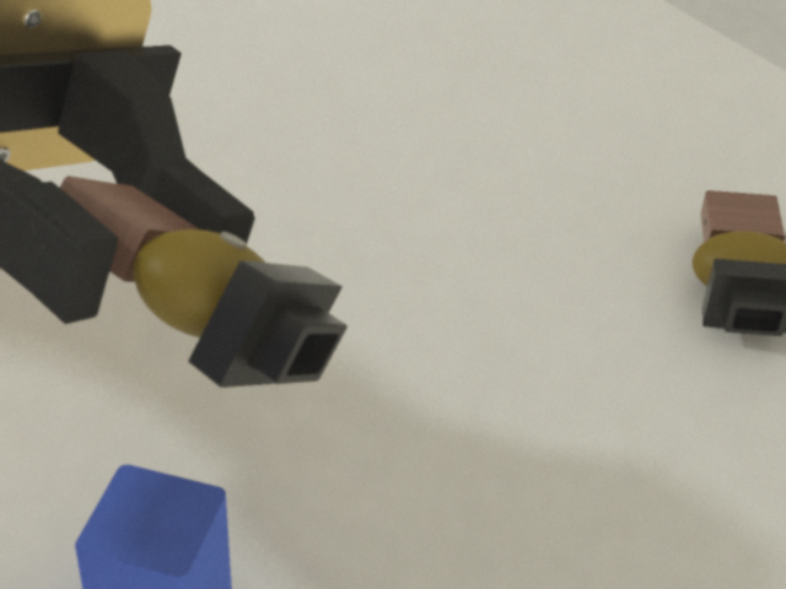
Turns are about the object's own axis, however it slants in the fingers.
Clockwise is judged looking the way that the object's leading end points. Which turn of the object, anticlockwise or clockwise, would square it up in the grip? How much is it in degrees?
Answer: Clockwise, 19°
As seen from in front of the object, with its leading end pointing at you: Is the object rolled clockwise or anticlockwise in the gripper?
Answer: Clockwise
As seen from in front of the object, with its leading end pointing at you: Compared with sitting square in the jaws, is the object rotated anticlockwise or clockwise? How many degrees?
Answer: Clockwise, 19°
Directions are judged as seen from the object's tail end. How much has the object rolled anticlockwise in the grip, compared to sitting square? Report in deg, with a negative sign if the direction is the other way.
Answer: +19
